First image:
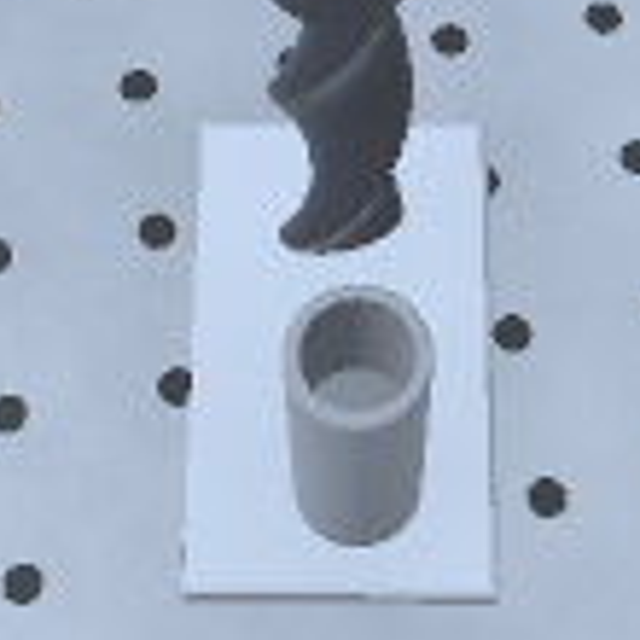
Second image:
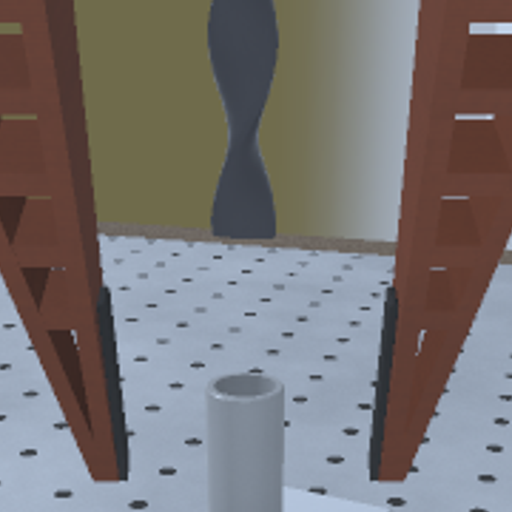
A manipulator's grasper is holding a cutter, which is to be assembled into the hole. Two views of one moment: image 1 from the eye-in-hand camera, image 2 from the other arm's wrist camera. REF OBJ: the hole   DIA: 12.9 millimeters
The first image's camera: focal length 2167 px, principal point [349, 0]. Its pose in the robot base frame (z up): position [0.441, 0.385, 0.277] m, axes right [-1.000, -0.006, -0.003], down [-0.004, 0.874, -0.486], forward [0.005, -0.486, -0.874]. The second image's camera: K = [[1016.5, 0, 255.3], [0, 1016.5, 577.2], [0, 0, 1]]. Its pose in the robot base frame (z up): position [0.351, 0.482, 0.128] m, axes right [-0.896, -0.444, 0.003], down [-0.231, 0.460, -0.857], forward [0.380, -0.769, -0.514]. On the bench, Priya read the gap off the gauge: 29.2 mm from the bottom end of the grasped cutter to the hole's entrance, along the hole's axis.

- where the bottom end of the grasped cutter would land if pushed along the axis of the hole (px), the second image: [244, 380]
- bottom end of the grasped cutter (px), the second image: [243, 235]
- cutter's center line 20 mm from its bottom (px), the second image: [243, 123]
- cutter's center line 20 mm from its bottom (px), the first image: [340, 135]
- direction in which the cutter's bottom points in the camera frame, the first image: [0.00, 0.49, 0.87]
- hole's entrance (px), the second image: [245, 385]
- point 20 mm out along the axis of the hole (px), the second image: [244, 287]
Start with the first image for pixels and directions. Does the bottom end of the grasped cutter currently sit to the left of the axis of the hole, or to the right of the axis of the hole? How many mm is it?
left, 1.6 mm
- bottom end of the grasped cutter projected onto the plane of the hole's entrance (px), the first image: [343, 331]
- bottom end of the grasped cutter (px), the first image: [341, 224]
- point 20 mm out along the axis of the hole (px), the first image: [357, 285]
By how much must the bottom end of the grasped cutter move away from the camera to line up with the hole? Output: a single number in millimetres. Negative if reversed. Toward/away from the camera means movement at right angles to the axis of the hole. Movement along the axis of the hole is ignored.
-2.7
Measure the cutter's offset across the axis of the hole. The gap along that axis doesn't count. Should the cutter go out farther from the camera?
No
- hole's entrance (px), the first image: [357, 354]
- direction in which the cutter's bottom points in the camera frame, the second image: [0.00, 0.86, 0.51]
